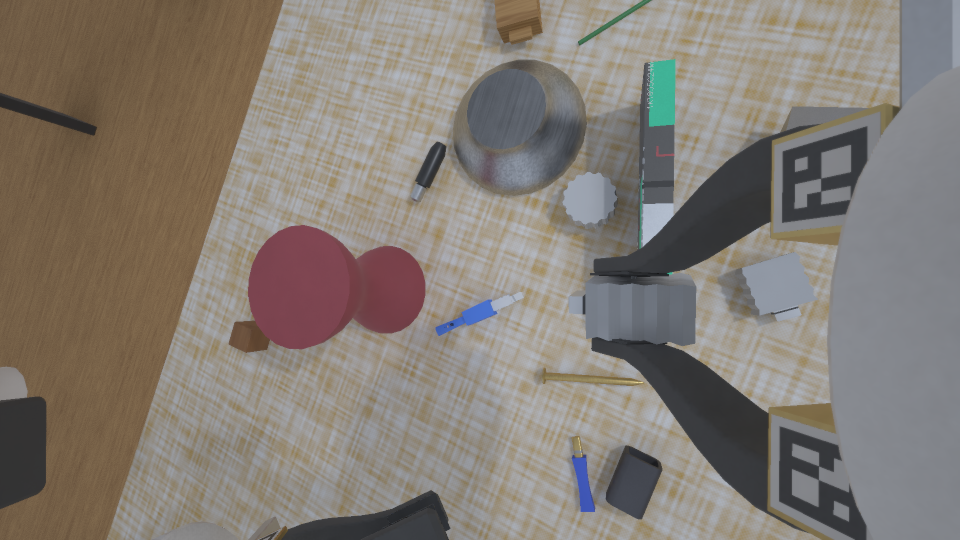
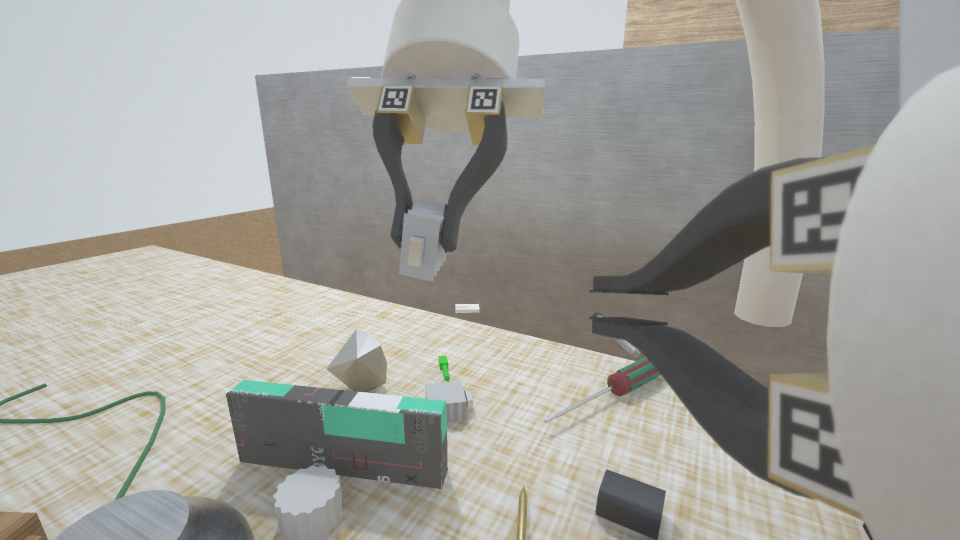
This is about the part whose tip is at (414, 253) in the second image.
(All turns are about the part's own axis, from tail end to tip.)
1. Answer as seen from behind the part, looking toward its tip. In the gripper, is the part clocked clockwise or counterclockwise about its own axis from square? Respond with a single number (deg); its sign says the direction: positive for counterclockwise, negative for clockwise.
8.8
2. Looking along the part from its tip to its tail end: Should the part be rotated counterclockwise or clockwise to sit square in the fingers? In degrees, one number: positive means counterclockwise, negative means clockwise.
8.8
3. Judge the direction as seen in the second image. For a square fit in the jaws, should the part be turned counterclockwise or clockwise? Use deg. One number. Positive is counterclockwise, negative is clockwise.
8.8
